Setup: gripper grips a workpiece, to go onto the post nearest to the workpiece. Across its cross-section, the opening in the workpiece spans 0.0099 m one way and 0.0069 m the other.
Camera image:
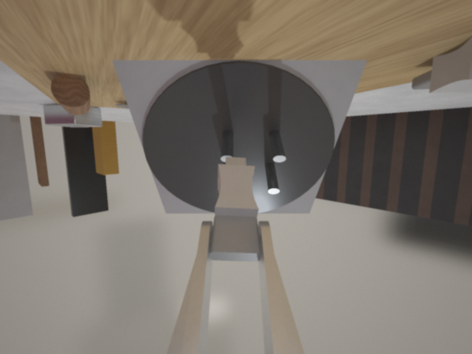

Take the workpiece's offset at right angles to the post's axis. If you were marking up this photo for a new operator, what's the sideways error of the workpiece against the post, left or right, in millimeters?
Right, 6 mm

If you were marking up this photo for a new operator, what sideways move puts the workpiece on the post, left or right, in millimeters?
Left, 6 mm

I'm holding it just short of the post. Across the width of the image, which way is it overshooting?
To the right.
